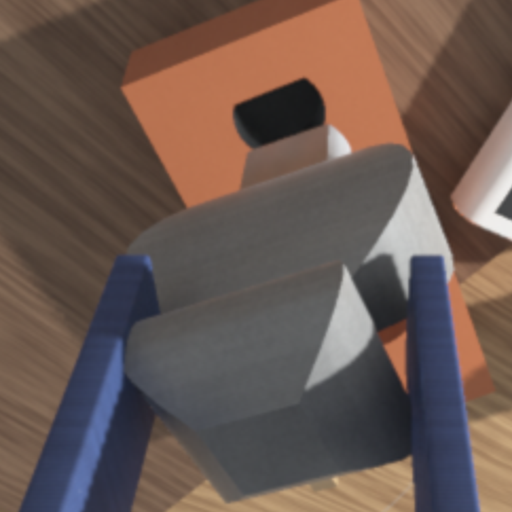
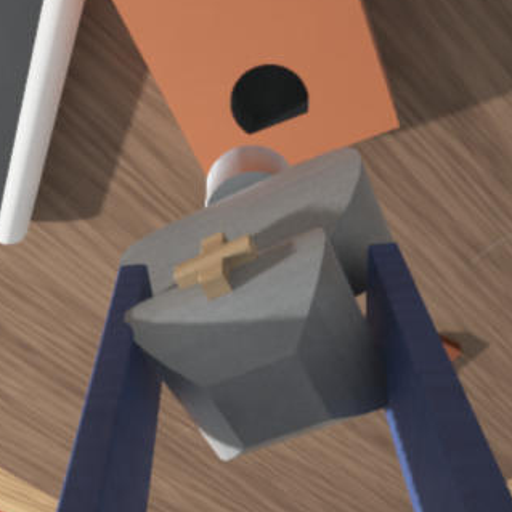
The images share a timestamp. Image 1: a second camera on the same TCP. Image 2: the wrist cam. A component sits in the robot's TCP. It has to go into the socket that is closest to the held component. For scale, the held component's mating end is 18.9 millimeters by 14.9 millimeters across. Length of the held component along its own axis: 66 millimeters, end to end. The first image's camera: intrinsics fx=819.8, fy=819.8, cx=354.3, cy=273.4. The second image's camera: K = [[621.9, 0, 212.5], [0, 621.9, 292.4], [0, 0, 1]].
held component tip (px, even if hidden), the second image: (250, 185)
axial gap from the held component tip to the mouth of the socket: 33 mm
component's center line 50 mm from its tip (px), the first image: (279, 356)
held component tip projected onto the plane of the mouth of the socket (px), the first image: (288, 94)
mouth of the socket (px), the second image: (269, 103)
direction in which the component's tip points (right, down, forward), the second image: [0.01, -0.57, 0.82]
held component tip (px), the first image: (300, 161)
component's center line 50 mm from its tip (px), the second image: (262, 327)
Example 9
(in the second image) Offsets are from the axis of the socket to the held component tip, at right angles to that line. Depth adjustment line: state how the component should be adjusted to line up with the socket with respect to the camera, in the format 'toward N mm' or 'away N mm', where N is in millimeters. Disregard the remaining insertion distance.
toward 5 mm
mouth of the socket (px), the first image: (279, 115)
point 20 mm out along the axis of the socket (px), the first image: (285, 154)
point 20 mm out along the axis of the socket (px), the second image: (263, 139)
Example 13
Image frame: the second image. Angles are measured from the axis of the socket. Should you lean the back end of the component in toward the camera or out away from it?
away
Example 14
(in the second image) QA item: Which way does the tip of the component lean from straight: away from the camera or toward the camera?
The tip leans 6° away from the camera.
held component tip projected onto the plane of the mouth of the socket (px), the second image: (262, 120)
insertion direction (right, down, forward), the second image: [0.14, -0.64, 0.76]
